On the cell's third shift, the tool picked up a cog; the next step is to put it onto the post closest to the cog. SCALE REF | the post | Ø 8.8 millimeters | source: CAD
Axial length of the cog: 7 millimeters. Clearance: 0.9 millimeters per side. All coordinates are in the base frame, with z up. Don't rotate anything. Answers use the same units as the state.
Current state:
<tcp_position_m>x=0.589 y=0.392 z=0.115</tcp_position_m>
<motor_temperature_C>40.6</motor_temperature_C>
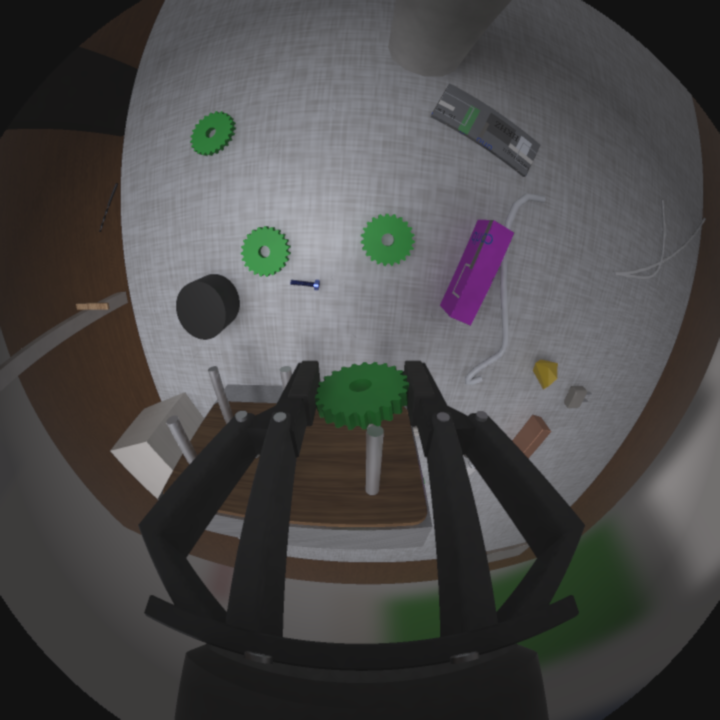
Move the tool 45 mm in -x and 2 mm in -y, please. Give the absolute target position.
x=0.544 y=0.390 z=0.115
